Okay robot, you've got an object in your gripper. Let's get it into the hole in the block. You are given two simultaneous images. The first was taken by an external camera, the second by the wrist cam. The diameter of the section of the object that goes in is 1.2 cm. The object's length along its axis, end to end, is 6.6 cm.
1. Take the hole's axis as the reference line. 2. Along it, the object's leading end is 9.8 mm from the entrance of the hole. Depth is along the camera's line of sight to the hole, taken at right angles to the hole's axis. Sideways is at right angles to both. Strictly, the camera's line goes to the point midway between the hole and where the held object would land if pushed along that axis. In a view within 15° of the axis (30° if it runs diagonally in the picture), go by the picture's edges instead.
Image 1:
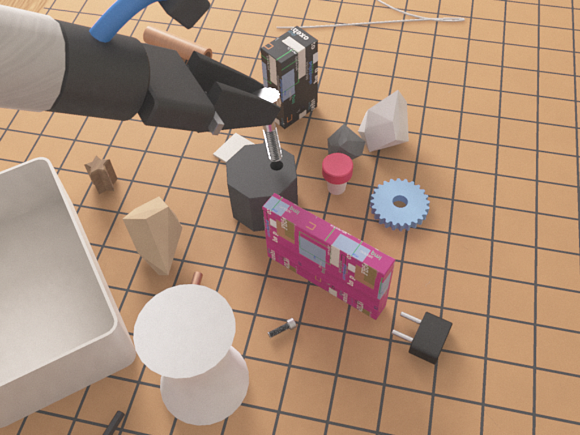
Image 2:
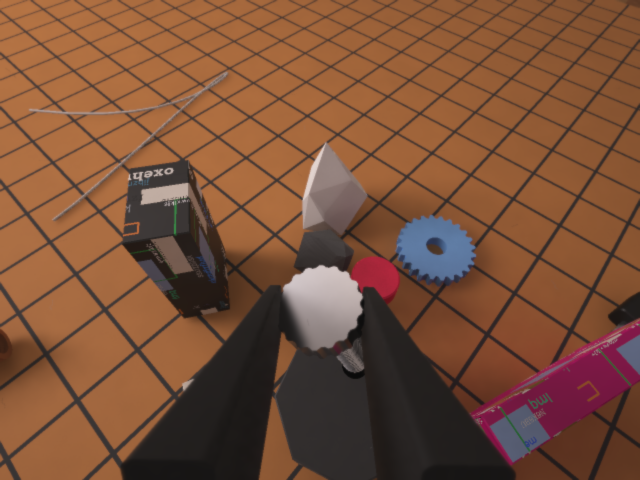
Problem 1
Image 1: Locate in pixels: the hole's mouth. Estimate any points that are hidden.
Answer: [276, 165]
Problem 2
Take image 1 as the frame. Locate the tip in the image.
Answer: [276, 158]
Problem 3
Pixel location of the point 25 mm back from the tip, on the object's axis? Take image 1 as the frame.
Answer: [271, 135]
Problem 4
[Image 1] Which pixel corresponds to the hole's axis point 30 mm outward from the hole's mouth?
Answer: [275, 144]
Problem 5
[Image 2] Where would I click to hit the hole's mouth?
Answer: [354, 365]
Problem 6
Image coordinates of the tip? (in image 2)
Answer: [355, 359]
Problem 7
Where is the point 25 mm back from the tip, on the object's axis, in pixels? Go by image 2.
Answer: [344, 343]
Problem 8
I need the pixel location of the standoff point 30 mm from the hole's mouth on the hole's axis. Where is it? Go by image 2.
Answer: [360, 346]
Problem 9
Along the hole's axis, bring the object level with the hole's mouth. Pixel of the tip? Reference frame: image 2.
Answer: [353, 365]
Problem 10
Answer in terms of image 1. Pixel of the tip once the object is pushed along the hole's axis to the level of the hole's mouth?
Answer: [276, 164]
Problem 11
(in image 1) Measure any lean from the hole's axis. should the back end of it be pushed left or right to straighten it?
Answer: right
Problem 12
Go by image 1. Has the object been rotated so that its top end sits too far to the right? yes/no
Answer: no
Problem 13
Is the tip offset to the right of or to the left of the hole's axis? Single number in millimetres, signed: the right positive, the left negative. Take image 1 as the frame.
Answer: -0.2
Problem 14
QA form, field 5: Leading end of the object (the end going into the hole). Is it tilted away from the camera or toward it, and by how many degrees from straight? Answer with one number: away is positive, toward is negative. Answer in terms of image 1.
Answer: -14°
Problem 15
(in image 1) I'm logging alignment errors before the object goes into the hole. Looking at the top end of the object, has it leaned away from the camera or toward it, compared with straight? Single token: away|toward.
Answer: away
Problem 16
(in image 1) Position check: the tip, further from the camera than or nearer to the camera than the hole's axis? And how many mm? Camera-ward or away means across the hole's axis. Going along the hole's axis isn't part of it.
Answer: 0.7 mm further
